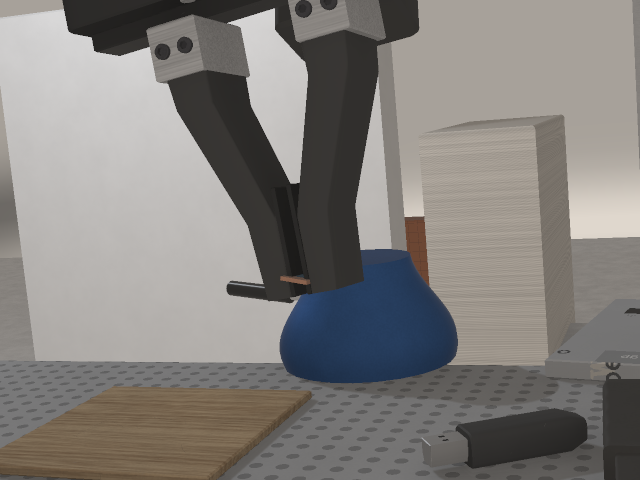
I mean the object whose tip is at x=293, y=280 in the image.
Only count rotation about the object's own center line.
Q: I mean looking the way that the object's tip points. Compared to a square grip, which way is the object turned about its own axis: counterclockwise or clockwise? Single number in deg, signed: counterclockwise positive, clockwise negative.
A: 19
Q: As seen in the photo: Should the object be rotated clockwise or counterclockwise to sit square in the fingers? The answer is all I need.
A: Counterclockwise
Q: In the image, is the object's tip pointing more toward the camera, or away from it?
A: Toward
